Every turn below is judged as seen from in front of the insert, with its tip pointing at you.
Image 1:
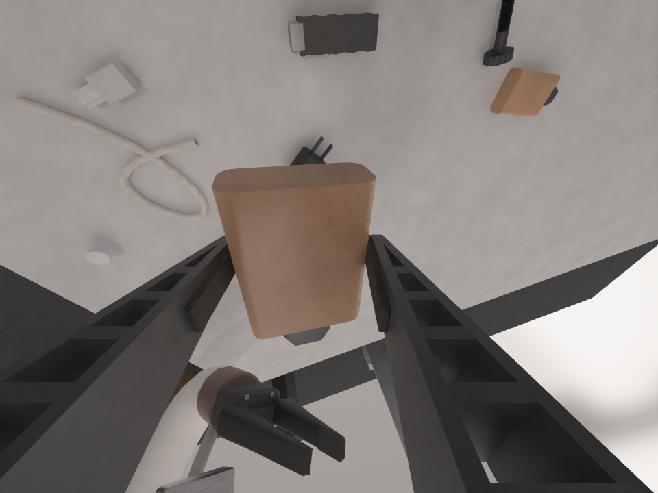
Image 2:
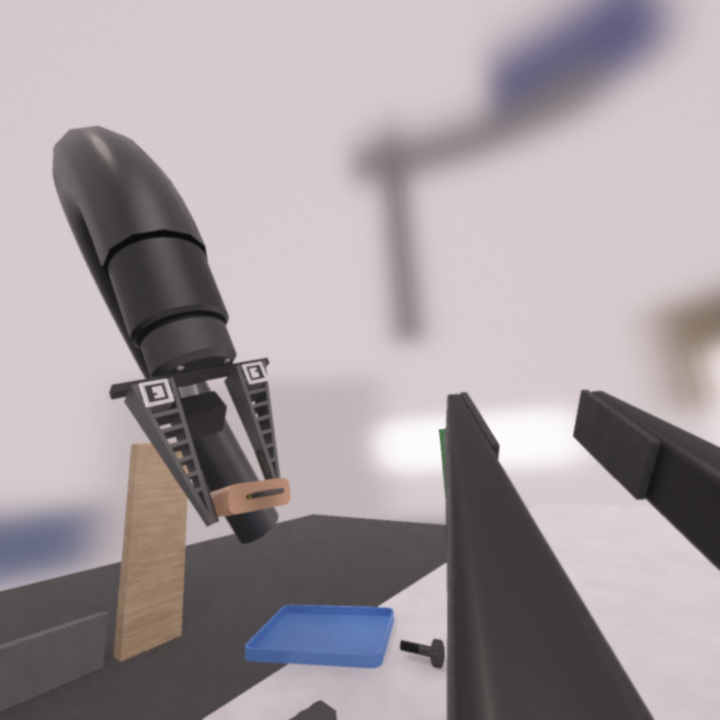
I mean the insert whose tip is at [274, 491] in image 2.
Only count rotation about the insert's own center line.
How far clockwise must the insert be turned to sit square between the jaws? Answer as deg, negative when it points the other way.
-15
